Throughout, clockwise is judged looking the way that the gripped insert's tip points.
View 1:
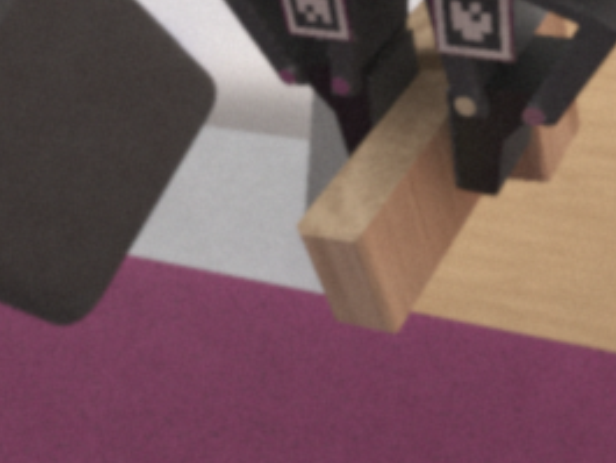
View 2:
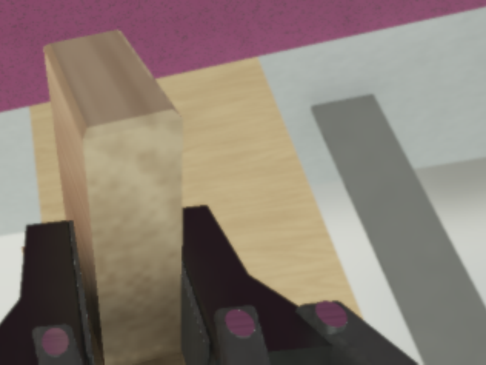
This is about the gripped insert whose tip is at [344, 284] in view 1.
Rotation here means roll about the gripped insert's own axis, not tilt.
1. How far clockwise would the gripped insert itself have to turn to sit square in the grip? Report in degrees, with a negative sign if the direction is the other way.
-8.2
